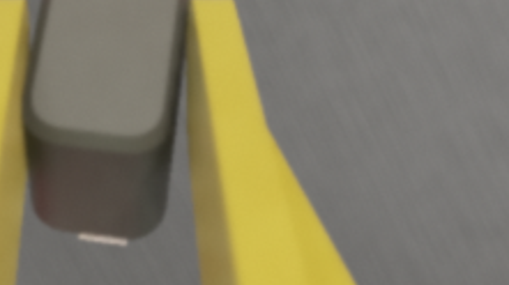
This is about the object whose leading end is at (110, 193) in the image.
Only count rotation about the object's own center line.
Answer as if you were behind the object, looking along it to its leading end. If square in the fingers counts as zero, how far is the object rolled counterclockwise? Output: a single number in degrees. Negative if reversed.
-8
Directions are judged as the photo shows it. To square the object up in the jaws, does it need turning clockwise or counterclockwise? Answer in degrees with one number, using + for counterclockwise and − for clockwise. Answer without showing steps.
+8
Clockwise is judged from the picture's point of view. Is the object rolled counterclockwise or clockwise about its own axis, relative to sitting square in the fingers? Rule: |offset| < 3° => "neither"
Clockwise
